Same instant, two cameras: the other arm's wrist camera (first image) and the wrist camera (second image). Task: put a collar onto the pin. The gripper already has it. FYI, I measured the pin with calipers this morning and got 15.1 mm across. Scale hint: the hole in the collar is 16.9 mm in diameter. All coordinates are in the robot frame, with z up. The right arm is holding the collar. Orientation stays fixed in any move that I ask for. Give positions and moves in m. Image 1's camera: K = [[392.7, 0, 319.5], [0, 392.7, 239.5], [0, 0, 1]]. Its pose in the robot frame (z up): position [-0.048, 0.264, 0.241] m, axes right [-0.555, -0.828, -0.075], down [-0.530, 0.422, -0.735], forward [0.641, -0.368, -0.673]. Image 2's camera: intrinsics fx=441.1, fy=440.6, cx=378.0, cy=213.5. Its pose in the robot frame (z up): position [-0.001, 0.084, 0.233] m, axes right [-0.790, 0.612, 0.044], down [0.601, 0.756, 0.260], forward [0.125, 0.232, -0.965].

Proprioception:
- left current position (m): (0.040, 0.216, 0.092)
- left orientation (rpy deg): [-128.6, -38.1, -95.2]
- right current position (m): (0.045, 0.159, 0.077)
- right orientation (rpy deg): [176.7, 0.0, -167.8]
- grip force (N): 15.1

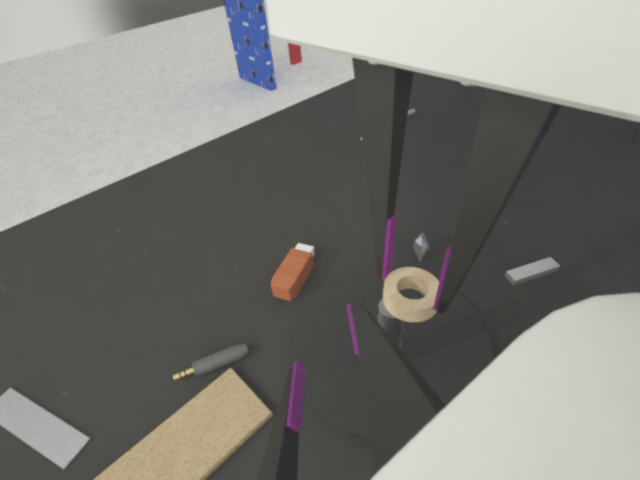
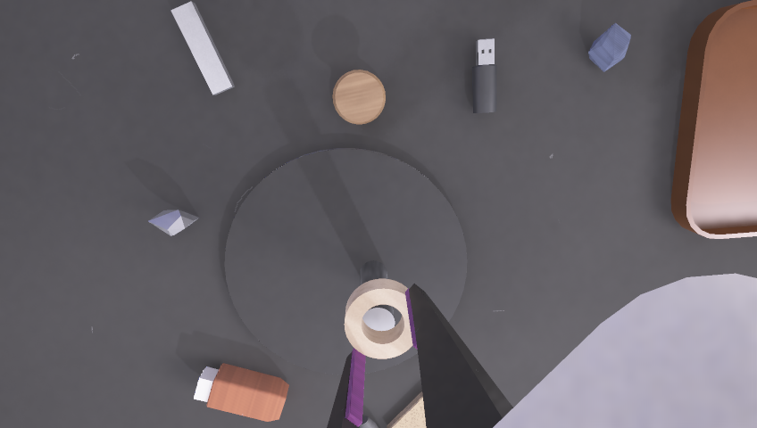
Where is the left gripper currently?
(0.040, 0.216, 0.092)
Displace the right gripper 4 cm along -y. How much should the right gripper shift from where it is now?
(0.000, -0.040, 0.000)
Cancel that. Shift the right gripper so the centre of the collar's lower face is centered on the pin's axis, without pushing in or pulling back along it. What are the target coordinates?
(0.052, 0.166, 0.077)
